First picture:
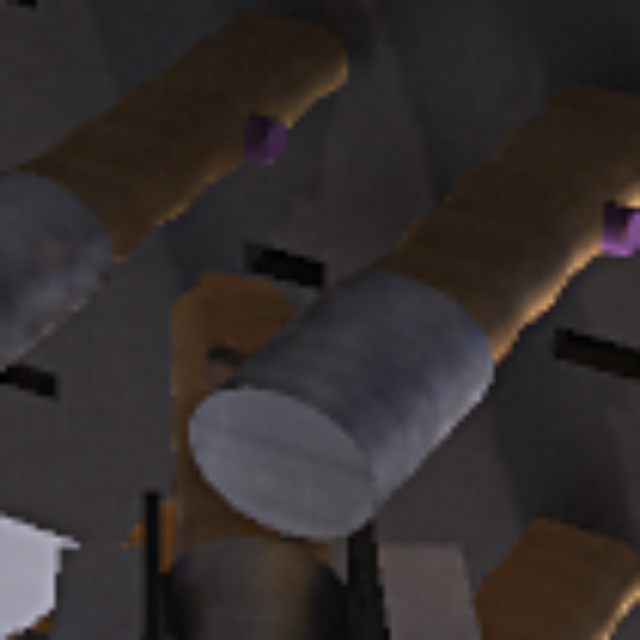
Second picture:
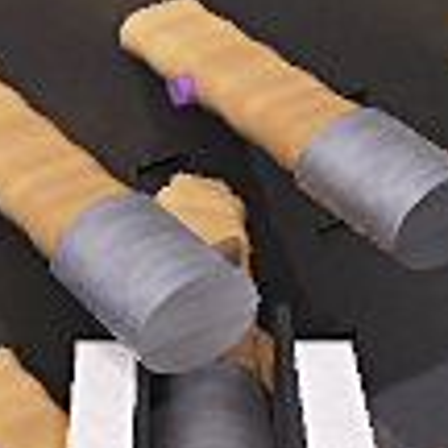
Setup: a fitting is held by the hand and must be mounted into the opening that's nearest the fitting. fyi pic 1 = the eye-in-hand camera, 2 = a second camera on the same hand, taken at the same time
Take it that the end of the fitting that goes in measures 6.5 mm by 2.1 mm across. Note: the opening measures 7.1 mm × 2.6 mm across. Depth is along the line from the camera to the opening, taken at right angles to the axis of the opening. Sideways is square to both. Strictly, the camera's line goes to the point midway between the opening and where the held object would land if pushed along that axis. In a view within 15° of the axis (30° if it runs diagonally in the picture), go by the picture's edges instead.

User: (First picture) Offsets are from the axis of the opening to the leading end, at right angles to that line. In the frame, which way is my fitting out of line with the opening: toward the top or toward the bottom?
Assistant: top
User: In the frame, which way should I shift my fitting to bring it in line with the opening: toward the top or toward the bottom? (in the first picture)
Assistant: bottom
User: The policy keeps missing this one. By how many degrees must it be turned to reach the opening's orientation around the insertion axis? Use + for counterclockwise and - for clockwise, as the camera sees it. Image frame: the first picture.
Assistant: 15°
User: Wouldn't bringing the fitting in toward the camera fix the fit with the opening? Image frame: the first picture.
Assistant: Yes
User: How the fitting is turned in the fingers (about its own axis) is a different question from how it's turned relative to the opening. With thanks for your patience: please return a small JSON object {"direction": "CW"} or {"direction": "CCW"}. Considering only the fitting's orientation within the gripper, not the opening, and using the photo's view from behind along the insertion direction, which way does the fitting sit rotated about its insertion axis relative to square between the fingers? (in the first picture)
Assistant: {"direction": "CW"}
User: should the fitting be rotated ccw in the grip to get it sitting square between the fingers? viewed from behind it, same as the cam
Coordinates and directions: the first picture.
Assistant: yes
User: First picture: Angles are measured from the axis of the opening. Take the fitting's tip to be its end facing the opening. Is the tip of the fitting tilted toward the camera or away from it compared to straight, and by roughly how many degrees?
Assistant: Away from the camera, 22°
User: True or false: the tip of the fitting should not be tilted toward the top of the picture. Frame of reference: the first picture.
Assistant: True
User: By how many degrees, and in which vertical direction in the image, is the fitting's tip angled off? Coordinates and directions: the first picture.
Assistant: 24° up
